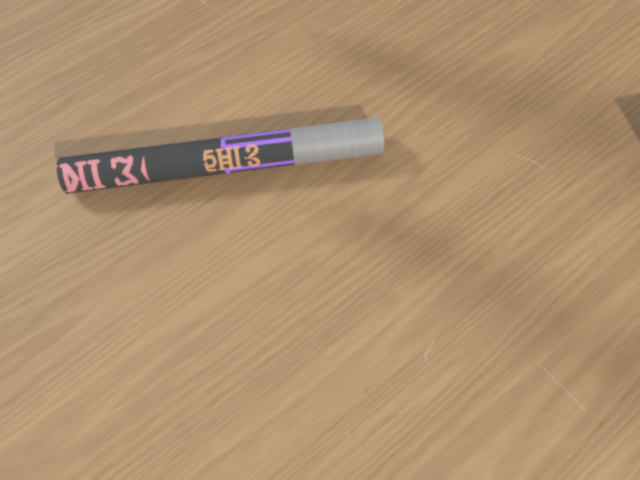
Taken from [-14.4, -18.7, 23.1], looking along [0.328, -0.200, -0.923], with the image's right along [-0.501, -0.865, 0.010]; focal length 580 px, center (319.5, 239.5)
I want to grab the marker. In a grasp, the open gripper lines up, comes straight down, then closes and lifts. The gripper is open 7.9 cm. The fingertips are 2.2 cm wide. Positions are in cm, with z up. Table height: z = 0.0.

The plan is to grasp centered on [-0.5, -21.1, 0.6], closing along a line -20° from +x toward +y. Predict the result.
It's held firmly, and lifts cleanly.
